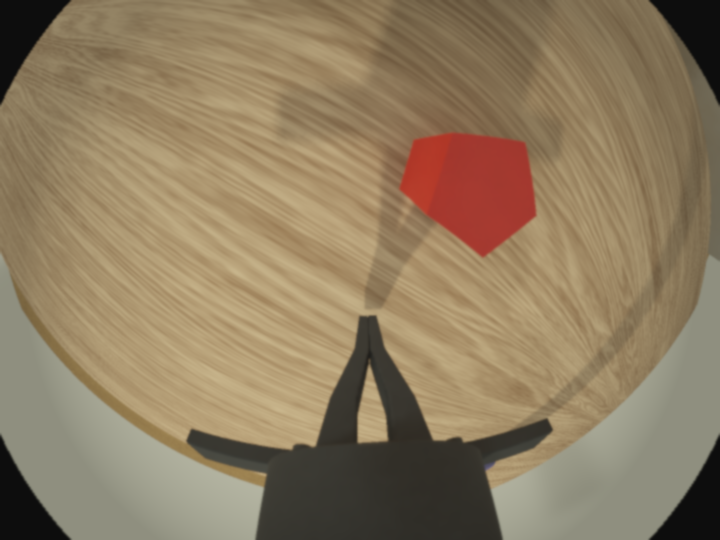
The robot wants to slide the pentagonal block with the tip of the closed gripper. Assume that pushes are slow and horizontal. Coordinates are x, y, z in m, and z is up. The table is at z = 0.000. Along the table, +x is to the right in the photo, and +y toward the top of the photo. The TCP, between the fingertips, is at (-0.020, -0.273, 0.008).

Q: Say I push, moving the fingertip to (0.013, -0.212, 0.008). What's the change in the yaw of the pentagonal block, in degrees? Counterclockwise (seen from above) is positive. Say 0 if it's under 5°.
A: 33
